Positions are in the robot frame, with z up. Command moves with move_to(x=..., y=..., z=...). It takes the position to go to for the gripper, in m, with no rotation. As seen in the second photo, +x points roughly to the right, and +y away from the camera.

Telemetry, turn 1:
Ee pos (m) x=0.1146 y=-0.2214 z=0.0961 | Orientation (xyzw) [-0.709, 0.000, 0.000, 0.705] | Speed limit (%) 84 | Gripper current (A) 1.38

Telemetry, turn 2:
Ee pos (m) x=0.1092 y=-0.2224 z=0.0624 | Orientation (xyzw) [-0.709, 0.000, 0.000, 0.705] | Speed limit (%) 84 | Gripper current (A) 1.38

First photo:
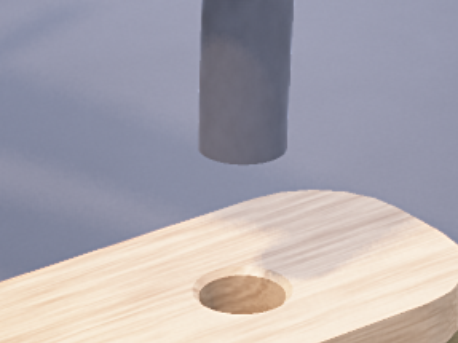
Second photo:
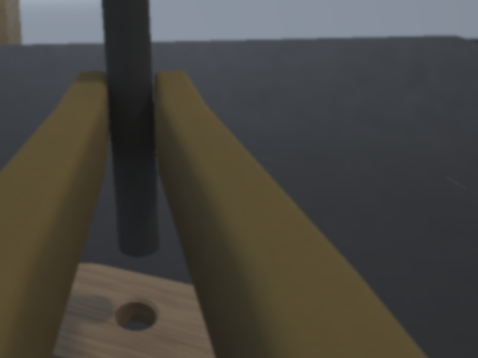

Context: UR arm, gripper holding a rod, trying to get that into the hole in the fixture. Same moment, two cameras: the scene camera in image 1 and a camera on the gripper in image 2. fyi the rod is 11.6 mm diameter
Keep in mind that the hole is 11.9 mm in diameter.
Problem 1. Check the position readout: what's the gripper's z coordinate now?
0.0624 m
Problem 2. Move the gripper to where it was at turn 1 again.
move_to(x=0.1146, y=-0.2214, z=0.0961)
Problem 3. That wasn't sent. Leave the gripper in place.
move_to(x=0.1092, y=-0.2224, z=0.0624)
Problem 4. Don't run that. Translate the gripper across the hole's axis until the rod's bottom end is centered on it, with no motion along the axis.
move_to(x=0.1082, y=-0.2228, z=0.0624)
